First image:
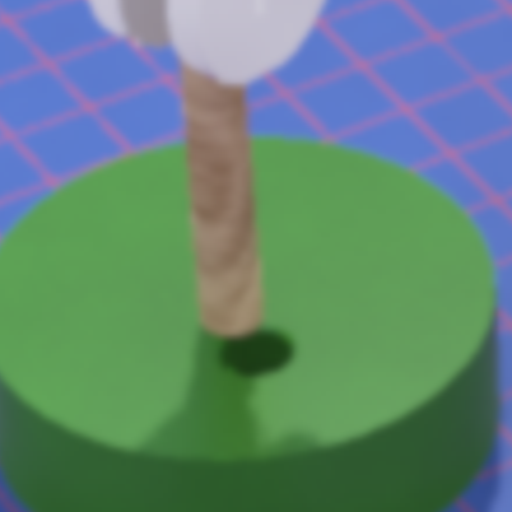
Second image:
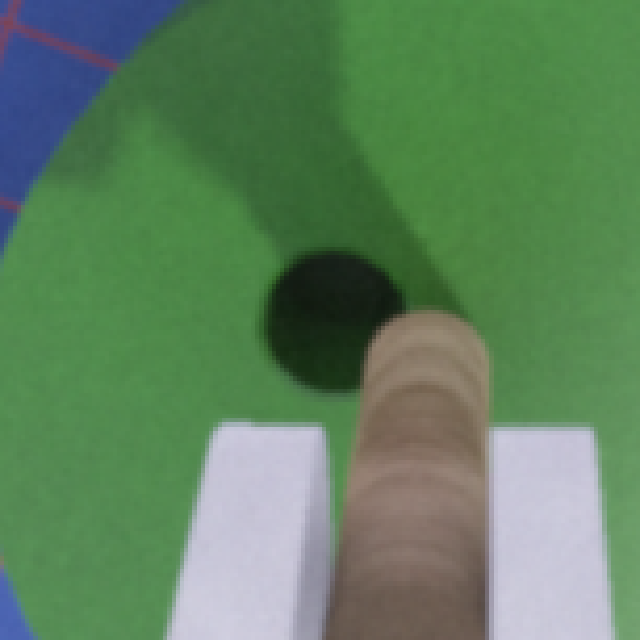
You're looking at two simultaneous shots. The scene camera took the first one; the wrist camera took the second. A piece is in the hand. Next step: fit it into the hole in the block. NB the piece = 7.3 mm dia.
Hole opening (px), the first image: (256, 350)
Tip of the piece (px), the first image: (231, 315)
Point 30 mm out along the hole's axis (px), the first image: (239, 139)
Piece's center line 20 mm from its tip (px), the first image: (220, 175)
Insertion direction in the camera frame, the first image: [0.00, 0.74, 0.67]
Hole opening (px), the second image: (334, 324)
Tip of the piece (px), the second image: (428, 371)
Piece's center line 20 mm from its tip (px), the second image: (420, 471)
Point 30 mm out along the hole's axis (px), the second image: (302, 476)
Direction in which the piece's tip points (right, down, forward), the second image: [0.01, -0.34, 0.94]
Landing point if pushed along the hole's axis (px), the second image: (428, 366)
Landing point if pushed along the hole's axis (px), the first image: (232, 321)
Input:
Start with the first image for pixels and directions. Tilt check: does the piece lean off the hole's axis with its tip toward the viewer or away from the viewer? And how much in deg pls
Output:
0 degrees
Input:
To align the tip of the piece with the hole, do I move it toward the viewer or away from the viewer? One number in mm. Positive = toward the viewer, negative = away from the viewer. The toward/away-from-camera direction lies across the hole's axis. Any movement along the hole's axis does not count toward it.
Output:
5.5
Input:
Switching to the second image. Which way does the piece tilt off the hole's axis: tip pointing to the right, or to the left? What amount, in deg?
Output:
0 degrees
